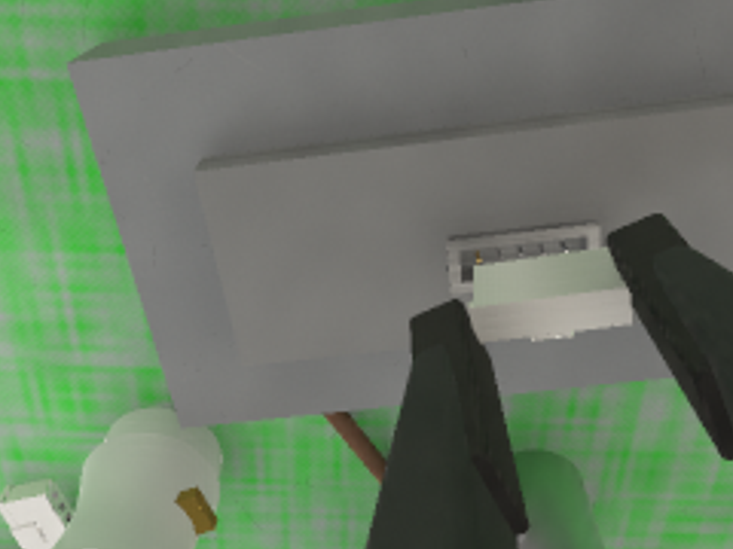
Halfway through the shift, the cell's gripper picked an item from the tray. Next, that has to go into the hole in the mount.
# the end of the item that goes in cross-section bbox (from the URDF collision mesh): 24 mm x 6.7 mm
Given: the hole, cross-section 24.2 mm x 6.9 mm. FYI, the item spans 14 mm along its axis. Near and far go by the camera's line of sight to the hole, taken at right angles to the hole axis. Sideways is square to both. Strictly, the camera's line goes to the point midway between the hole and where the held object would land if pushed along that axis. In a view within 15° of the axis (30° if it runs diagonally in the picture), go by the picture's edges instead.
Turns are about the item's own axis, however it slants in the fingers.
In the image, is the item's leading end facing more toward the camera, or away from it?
away

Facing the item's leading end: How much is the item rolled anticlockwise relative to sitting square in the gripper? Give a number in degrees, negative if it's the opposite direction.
14

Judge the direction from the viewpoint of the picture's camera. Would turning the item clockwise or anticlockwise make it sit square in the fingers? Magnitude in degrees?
14° anticlockwise
